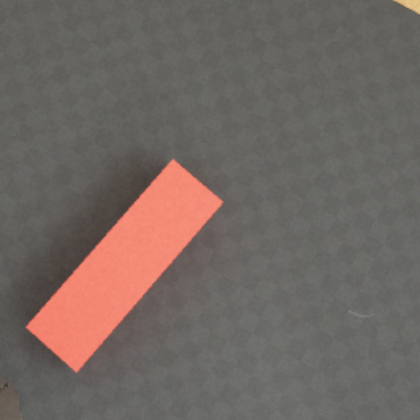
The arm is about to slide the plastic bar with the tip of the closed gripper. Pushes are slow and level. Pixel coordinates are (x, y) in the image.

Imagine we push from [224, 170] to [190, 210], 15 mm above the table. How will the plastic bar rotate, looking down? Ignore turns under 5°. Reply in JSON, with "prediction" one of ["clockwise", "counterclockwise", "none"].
{"prediction": "none"}
